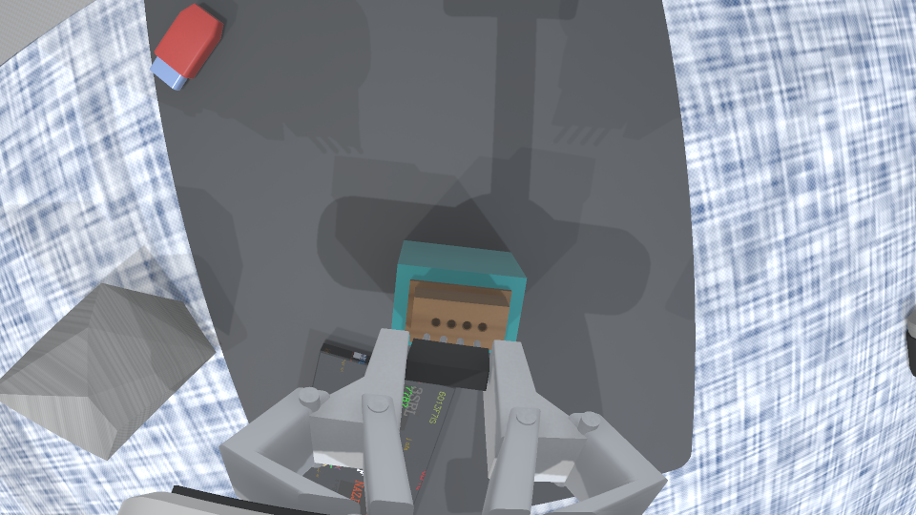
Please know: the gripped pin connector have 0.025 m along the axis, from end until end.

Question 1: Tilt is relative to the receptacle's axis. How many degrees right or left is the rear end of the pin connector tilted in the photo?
5° left.
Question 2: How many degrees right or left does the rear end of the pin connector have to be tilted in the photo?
5° right.
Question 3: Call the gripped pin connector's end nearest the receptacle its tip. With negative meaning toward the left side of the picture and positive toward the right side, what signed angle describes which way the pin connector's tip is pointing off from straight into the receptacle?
+5°
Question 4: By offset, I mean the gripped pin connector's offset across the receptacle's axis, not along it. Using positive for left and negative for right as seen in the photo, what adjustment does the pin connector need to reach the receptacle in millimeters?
-2.8 mm
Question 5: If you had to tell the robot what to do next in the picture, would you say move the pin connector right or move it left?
I'd say move it right.
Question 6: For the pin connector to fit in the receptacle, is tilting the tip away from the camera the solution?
No
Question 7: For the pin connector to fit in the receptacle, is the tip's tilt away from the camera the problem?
Yes
